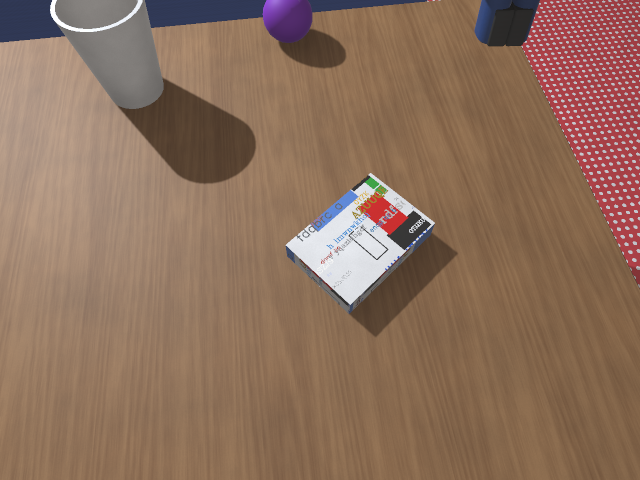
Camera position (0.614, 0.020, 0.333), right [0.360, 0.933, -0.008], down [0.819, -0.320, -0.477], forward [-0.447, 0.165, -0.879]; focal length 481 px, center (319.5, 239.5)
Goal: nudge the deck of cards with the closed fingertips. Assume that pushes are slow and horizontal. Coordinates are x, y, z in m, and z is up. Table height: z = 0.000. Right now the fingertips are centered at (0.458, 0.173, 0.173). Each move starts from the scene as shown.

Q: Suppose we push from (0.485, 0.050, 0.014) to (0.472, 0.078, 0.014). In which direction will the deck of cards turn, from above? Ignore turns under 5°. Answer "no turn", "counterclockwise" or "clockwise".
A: no turn

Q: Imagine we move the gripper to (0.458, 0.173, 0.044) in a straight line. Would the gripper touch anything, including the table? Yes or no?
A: No

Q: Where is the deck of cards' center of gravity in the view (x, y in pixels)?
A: (360, 239)

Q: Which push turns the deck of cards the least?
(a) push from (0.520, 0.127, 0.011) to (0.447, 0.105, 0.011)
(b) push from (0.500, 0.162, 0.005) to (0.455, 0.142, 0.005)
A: (a)

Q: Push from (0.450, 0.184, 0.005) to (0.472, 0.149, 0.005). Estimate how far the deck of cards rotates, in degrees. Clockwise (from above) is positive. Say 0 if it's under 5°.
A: 16
